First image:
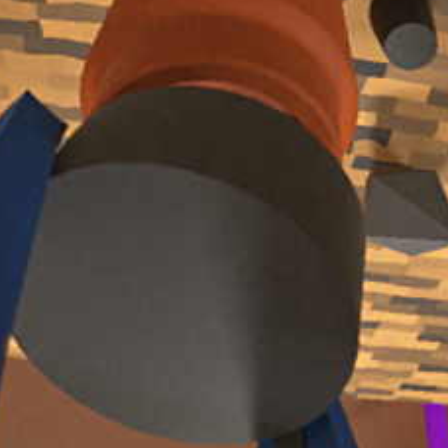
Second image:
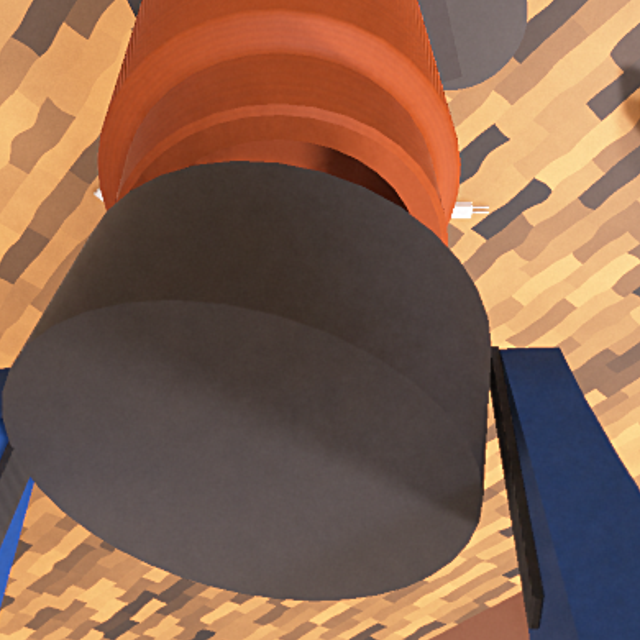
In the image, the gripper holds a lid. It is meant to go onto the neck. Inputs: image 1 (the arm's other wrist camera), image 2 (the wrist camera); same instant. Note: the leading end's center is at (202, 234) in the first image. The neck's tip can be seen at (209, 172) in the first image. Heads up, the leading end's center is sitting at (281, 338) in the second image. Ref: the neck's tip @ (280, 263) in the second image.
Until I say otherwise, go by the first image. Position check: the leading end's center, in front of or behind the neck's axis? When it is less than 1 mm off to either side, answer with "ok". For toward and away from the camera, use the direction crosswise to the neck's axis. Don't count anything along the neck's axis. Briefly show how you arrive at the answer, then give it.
The first image: leading end at (202, 234), neck at (209, 172)
The second image: leading end at (281, 338), neck at (280, 263)
Let g be the gap along the axis, d the offset away from the first image's camera, and s the offset to the right in the first image
s ≈ 0.0 mm
In the first image it looks 9.3 mm out along the axis: 0.65 g + 0.76 d = 9.3
In the second image it looks 0.1 mm across the axis (right is positive): 0.78 d + 0.63 s = 0.1
Solving: g = 14.2 mm, d = 0.1 mm
So: ok

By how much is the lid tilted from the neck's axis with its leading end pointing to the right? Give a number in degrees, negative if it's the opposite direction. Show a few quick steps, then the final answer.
Leading end at (202, 234)
20 mm back along its center line: (165, 327)
If it were straight, that would be at (188, 345)
The difference has a component of 25.3 px to the left
At about 7.82 px/mm, that's 25.3 / 7.82 = 3.2 mm
Its back end leans asin(3.2 / 20) = 9° that way, so its leading end points to the right
So: 9

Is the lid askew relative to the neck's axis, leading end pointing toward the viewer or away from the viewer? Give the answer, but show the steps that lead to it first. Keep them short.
Leading end at (202, 234)
20 mm back along its center line: (165, 327)
If it were straight, that would be at (188, 345)
The difference has a component of 12.0 px toward the viewer
At about 4.41 px/mm, that's 12.0 / 4.41 = 2.7 mm
Its back end leans asin(2.7 / 20) = 8° that way, so its leading end points away from the viewer
So: Away

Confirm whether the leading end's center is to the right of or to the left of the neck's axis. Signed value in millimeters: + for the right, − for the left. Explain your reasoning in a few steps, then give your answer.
Leading end at (202, 234), neck at (209, 172)
Gap along the axis ≈ 14.0 mm
Pushed straight on, it lands at (209, 173)
Its miss has a component of 0.3 px to the left
Scale that way ≈ 6.1 px/mm
Offset = 0.3 / 6.1 = 0.0 mm
So: 0.0
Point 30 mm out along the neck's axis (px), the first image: (192, 319)
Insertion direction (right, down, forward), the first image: [0.06, -0.73, 0.69]
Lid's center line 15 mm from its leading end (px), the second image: (251, 438)
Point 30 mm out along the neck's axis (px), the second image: (279, 442)
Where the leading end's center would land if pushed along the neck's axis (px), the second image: (281, 264)
